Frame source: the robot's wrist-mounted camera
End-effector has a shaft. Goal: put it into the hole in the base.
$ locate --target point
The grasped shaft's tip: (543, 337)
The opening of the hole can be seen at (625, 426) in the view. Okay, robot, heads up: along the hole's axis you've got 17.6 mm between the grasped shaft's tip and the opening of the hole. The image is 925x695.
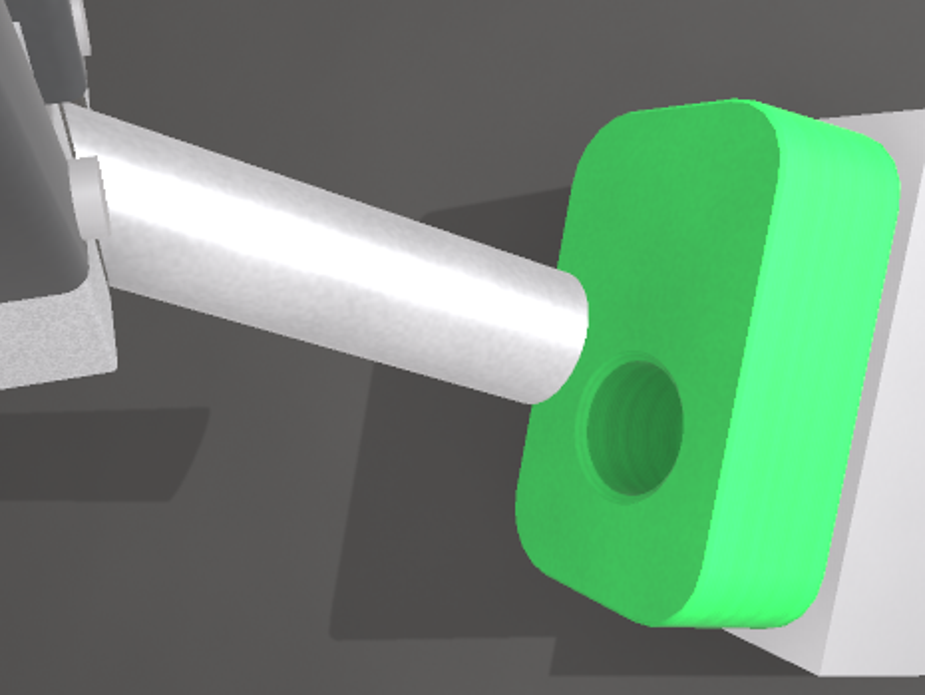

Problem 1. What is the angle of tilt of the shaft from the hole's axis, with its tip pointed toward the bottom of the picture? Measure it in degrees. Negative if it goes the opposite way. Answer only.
7

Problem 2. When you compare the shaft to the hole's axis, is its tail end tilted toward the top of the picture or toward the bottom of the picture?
Up

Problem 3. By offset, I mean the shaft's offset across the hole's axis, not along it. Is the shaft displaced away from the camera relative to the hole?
No

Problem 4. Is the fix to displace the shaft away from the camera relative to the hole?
Yes

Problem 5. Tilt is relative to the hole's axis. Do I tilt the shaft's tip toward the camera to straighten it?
No.

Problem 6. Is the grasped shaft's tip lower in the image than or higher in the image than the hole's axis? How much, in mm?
9.3 mm higher
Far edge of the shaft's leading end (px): (507, 335)
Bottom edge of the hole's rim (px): (615, 493)
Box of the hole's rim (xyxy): [580, 359, 675, 494]
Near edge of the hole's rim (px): (675, 436)
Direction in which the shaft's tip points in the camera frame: [0.90, 0.25, 0.34]
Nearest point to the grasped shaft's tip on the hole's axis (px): (510, 413)
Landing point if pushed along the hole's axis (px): (659, 356)
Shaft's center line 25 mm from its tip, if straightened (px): (352, 307)
